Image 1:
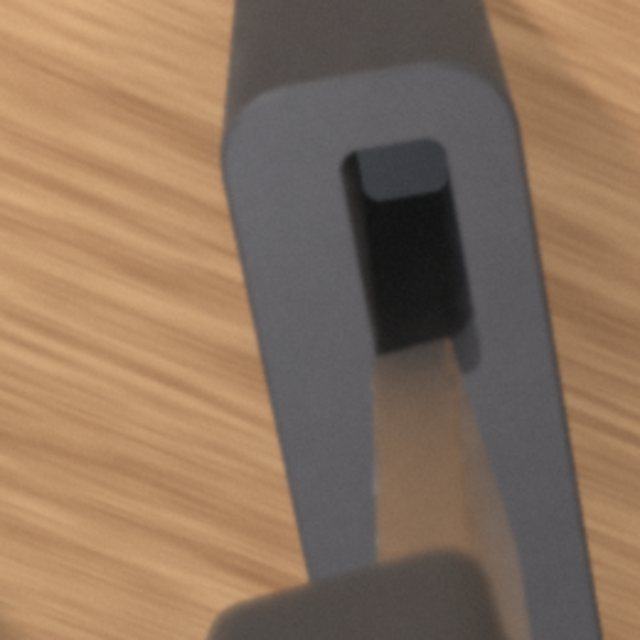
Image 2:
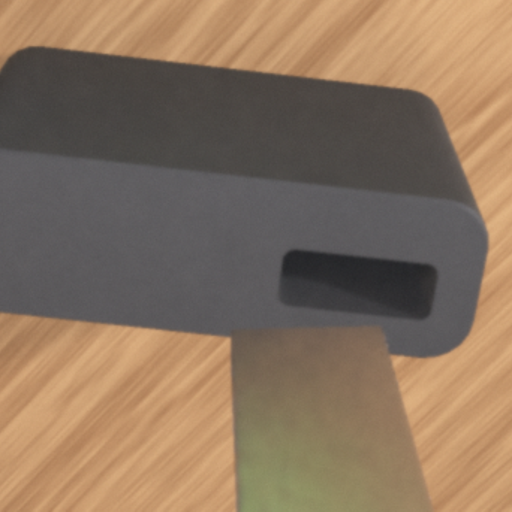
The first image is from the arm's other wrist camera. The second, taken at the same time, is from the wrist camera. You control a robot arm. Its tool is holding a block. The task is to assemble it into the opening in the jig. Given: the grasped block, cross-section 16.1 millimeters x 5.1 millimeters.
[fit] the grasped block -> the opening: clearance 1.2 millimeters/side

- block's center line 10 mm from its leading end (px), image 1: (453, 533)
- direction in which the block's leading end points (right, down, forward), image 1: [0.03, -0.29, 0.96]
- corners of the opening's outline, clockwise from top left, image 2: (284, 247), (440, 265), (429, 321), (276, 304)
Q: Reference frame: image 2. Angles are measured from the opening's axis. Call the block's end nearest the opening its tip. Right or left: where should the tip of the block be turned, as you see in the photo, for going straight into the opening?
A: right
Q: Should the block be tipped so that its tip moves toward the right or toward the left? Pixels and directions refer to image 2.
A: Its tip should move toward the right.
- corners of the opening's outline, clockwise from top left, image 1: (336, 153), (443, 134), (485, 370), (382, 388)
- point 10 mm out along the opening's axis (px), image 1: (420, 327)
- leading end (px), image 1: (445, 455)
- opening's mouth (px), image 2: (357, 285)
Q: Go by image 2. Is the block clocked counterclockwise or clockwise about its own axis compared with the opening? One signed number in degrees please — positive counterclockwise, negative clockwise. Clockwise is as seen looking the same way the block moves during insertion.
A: 7
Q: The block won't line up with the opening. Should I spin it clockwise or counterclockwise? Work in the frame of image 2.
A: Spin it 7° clockwise.
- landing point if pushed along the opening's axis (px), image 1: (430, 346)
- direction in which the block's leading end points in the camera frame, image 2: [-0.05, -0.32, 0.95]
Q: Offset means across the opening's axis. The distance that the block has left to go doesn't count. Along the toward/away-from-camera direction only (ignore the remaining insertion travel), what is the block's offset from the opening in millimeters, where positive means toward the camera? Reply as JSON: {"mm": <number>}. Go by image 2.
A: {"mm": 1}
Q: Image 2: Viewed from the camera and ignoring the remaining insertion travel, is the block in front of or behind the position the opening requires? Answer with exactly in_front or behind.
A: in_front
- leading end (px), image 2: (306, 347)
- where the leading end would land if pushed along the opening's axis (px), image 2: (302, 280)
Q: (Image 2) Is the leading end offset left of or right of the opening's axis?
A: left
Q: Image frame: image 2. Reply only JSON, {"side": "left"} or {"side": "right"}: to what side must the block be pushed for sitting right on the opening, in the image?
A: {"side": "right"}
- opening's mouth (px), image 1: (412, 264)
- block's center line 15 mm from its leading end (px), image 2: (318, 425)
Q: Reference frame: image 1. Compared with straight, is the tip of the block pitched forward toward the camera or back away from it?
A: The tip is pitched back away from the camera.
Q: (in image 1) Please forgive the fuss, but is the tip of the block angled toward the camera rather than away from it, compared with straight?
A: No
